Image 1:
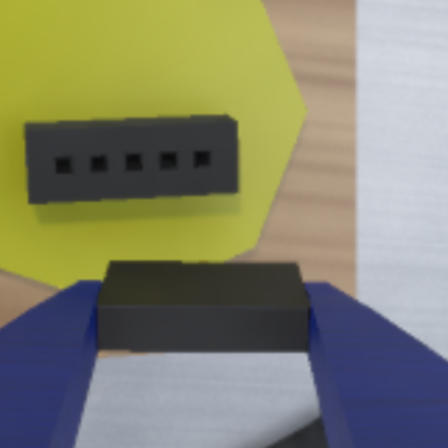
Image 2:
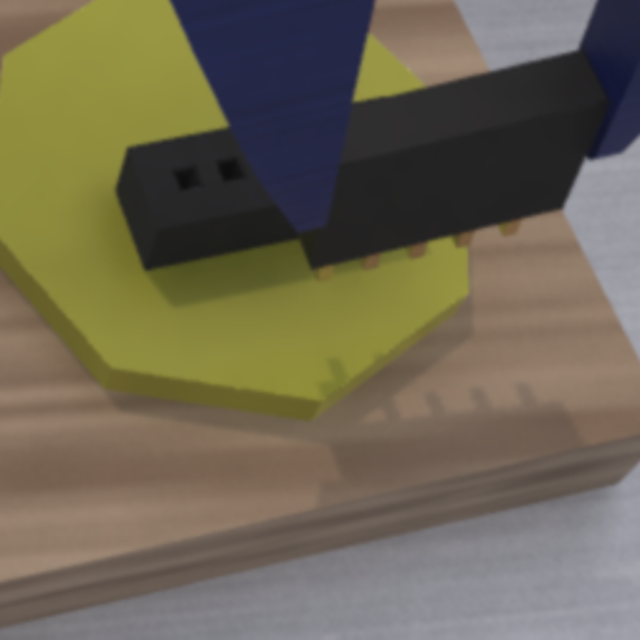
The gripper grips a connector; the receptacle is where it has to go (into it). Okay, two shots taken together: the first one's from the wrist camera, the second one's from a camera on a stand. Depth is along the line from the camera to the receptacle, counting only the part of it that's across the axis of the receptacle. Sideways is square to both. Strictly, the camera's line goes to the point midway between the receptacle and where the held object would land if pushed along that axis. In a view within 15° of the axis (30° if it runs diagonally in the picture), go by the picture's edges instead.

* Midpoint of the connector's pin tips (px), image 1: (203, 265)
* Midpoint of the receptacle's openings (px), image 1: (134, 162)
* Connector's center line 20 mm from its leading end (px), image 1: (203, 303)
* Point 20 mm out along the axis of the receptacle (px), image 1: (149, 185)
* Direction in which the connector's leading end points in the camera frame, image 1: [-0.01, -0.22, 0.98]
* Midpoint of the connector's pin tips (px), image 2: (414, 251)
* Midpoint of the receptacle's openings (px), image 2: (274, 160)
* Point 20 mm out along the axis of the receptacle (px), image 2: (315, 61)
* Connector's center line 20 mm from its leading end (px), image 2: (441, 165)
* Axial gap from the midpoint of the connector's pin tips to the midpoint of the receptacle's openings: 2.9 mm
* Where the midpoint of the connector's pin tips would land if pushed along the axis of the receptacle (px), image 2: (407, 264)
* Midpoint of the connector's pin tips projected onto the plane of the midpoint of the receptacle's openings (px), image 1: (200, 261)

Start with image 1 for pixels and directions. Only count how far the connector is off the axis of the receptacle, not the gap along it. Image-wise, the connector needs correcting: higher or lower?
Higher

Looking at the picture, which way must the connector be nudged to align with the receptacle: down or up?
Up

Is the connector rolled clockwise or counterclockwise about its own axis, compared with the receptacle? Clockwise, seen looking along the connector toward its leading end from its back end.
Clockwise

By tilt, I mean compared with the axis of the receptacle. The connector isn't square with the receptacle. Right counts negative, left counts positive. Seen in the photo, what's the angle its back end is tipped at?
9°

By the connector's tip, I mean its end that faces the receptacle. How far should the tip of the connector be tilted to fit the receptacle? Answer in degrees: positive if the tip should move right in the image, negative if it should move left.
-9°

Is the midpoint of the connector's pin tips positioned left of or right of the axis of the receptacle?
Right

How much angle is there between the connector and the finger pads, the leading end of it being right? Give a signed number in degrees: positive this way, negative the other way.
0

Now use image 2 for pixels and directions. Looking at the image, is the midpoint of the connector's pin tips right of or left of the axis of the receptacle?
Right
